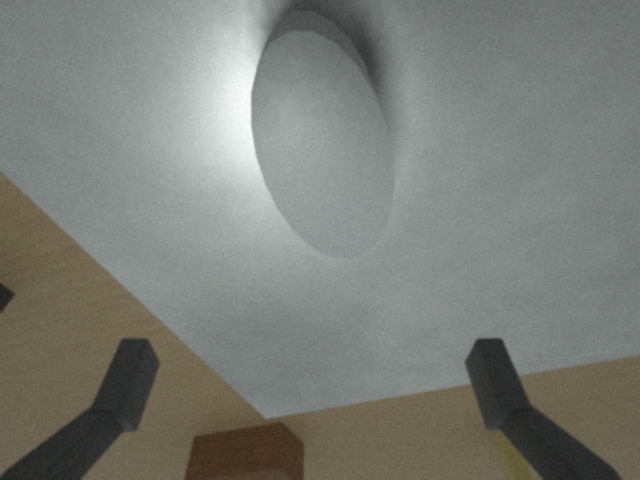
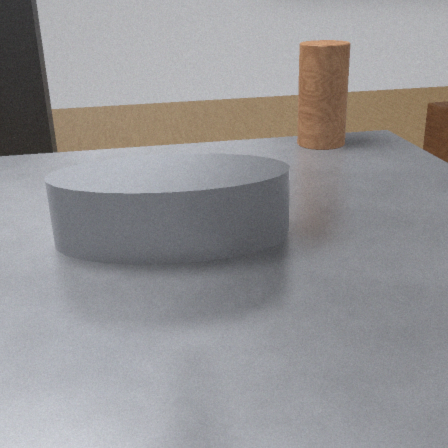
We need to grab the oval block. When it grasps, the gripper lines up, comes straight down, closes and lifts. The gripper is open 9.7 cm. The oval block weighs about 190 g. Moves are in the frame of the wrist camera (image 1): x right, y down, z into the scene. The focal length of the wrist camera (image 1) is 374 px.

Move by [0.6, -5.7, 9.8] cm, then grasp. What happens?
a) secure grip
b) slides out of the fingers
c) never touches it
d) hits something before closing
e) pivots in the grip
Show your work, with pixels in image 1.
Open fingertips: [241, 200] and [411, 201]
Their height above the table: 1.5 cm
Way in: clear.
The fingers overlap it by 2.1 cm from their tips.
Width at the pads: 5.5 cm
Once gripped, the pads press on it about 15° from head-on.
Weight: about 190 g
Center of mass: [326, 151], 3.3 cm horizontally from the middle of where it's gripped
The pads can hold that.
Answer: a

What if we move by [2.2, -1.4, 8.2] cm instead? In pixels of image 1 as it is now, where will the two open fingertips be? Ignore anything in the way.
[265, 278] and [448, 279]

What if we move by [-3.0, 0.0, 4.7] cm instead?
[132, 318] and [357, 318]

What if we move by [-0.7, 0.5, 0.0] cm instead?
[132, 368] and [446, 367]

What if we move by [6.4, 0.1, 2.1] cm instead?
[356, 335] and [619, 335]

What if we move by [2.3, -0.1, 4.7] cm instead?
[256, 315] and [479, 315]

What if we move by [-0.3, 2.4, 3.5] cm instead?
[186, 385] and [427, 384]

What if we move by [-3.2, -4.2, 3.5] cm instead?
[114, 219] and [355, 220]

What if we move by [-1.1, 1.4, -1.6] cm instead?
[86, 423] and [453, 422]
